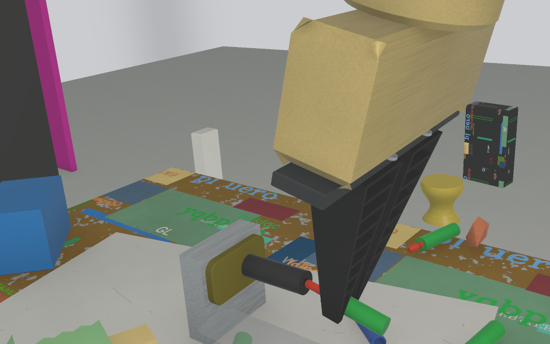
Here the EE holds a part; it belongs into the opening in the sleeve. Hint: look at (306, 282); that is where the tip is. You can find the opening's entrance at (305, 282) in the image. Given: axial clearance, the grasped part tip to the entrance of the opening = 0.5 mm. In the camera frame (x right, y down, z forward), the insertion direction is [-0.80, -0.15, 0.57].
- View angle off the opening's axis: 60 degrees
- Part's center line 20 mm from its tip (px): (340, 301)
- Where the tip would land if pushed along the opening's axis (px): (305, 282)

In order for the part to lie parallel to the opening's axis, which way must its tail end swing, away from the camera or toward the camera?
Toward
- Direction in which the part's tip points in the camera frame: [-0.80, -0.38, 0.46]
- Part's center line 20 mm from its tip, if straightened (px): (341, 293)

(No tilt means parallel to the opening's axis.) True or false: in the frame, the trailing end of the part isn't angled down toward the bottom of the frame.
False

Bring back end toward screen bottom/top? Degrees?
Toward screen top, 11°
